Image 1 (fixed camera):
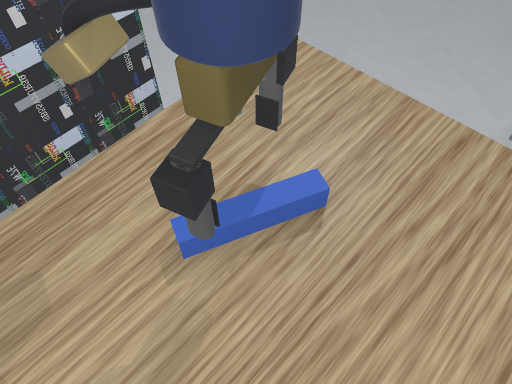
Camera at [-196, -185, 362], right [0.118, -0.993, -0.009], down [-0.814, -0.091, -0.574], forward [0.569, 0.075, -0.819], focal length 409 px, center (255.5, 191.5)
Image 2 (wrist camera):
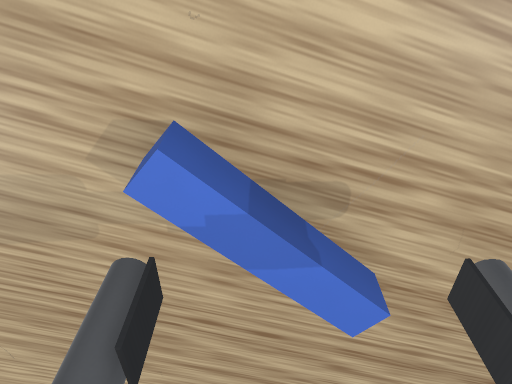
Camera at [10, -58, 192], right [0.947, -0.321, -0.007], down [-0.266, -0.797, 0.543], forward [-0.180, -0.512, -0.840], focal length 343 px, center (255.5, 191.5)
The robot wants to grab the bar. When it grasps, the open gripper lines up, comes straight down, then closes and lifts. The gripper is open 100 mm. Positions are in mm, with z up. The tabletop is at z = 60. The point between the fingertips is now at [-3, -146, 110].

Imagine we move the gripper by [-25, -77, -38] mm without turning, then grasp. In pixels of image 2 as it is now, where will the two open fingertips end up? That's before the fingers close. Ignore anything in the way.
[200, 328] and [379, 329]

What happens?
The fingers miss it, and close on air.

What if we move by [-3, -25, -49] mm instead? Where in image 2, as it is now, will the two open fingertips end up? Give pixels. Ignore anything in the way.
[201, 238] and [403, 238]

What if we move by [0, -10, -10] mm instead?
[177, 275] and [443, 276]

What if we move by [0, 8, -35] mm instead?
[170, 199] and [413, 200]

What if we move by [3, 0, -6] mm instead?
[171, 262] and [455, 263]

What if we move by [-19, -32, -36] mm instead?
[173, 274] and [380, 275]

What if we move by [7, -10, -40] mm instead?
[206, 221] and [428, 222]

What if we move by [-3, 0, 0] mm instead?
[152, 279] and [447, 280]
